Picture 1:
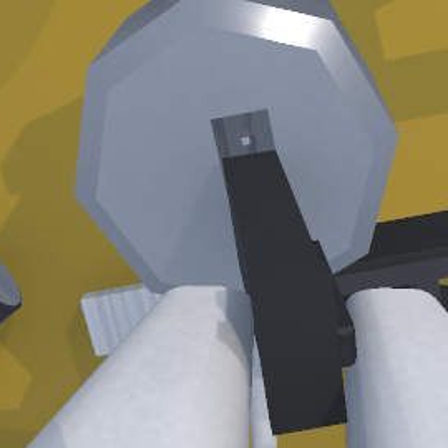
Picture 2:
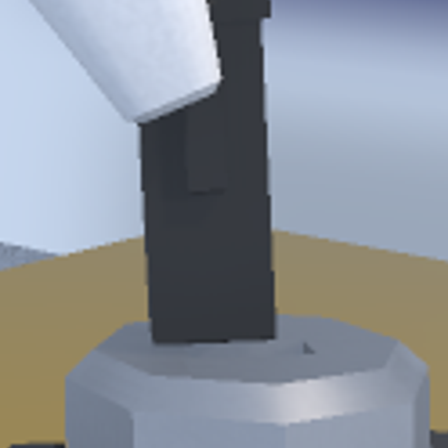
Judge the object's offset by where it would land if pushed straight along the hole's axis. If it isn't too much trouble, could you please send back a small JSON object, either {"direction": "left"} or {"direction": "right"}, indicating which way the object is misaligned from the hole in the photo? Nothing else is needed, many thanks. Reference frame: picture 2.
{"direction": "left"}
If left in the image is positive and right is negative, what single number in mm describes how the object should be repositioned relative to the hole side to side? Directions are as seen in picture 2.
-3 mm
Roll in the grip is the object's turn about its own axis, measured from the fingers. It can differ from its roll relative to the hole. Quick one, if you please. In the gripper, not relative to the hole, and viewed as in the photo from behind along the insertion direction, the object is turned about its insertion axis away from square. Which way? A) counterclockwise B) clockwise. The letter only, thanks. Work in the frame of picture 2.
A
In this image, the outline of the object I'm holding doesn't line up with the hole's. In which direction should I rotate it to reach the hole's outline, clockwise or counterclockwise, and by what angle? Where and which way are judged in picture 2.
Counterclockwise, 4°.
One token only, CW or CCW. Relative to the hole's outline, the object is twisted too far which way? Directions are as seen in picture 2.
CW
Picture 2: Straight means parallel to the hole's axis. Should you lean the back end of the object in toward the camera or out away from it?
away
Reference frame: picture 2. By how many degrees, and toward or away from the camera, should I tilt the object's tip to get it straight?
6 degrees, toward the camera.
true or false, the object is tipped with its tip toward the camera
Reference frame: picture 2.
false
